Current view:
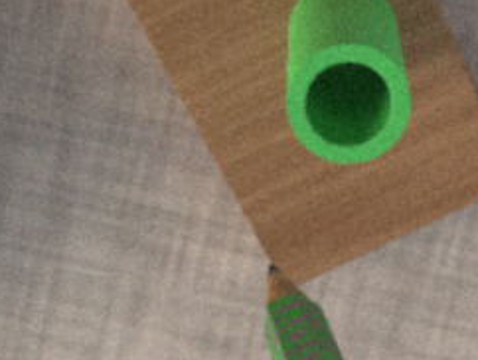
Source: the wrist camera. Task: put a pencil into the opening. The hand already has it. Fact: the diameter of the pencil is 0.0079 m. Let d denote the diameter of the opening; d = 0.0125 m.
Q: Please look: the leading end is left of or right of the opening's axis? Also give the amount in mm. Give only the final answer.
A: Left, 11 mm
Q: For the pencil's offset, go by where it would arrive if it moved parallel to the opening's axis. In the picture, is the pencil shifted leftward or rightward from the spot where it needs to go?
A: It's shifted leftward.
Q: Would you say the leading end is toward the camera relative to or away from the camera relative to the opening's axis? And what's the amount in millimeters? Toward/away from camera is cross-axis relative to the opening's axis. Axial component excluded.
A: Away, 14 mm
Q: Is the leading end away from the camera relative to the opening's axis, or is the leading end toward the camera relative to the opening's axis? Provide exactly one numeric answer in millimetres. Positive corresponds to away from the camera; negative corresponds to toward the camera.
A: 14
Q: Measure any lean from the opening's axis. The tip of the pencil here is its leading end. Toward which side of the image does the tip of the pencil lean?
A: Left
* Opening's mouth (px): x=348, y=104
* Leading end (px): x=271, y=266
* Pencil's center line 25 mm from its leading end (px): x=300, y=340
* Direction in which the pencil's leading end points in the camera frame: [-0.17, -0.35, 0.92]
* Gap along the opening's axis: 28 mm
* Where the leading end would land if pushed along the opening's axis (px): x=274, y=198
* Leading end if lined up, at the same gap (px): x=353, y=163
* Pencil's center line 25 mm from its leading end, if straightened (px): x=268, y=341
